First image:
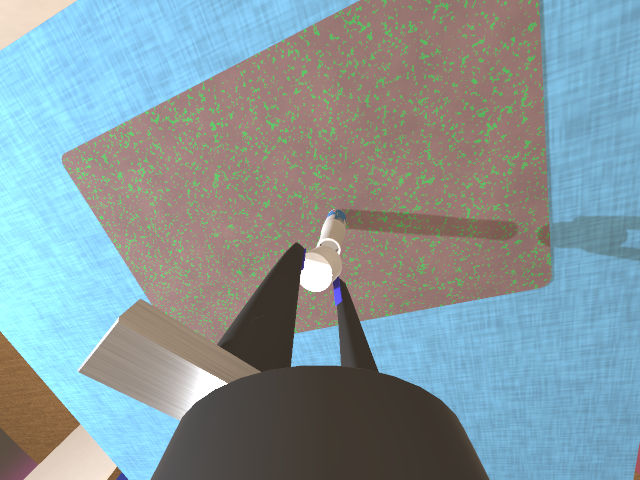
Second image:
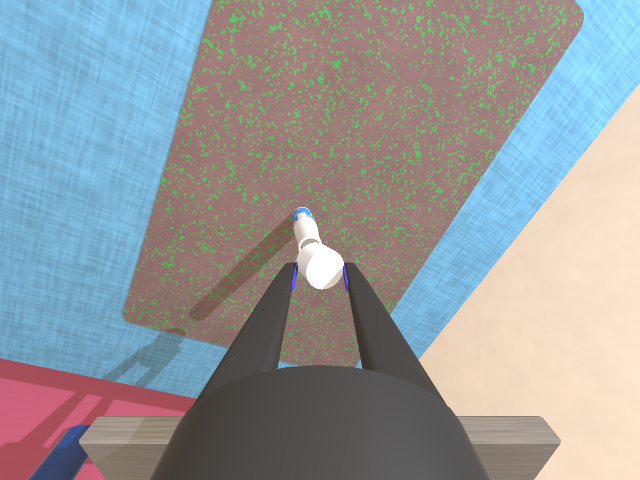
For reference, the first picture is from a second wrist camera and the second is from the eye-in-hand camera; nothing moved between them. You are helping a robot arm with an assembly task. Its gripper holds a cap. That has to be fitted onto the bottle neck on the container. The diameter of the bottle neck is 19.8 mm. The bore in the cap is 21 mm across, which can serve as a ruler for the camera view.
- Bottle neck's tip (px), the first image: [328, 249]
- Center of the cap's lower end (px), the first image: [324, 263]
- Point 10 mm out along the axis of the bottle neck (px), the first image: [327, 254]
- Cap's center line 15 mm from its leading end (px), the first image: [316, 270]
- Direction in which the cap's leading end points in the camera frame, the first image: [0.39, -0.19, 0.90]
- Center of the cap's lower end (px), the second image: [313, 260]
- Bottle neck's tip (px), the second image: [310, 247]
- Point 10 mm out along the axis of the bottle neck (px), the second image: [311, 252]
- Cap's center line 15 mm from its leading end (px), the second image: [322, 267]
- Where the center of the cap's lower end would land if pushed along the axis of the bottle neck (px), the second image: [310, 247]
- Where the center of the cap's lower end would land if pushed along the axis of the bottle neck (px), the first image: [328, 250]
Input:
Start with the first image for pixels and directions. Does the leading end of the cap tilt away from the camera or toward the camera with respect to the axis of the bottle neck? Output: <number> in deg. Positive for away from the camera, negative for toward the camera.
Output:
3
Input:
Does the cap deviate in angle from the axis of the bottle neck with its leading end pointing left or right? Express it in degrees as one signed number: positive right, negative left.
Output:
17
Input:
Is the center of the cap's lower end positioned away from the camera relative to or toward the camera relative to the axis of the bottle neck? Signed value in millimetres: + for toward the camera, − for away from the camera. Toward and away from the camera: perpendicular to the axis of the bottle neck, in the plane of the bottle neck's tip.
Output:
-0.5
